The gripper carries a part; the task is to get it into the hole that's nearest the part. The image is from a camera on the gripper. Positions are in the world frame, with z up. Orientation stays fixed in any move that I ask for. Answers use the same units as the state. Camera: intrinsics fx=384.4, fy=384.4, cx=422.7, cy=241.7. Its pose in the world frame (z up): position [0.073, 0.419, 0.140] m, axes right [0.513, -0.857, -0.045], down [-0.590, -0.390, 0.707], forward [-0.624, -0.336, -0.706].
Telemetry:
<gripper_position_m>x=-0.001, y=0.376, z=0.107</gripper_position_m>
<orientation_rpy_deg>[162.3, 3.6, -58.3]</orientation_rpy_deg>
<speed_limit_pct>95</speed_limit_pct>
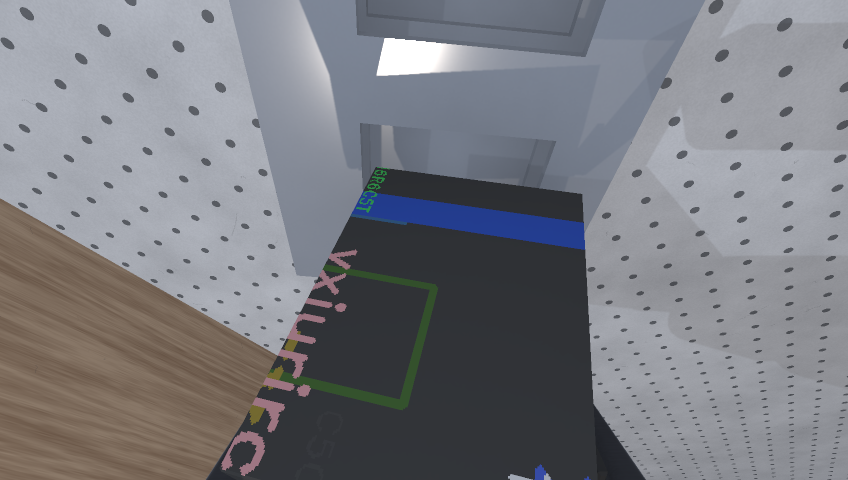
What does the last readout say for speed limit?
95%

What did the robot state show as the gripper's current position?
x=-0.001, y=0.376, z=0.107
